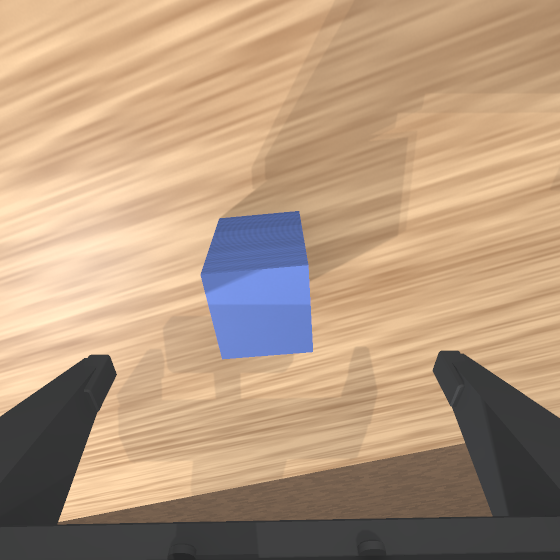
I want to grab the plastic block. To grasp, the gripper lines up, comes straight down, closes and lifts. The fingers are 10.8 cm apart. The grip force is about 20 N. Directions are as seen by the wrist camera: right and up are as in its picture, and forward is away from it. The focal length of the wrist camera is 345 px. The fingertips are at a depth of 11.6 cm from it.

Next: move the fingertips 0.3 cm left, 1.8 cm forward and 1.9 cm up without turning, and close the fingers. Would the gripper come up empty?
No.
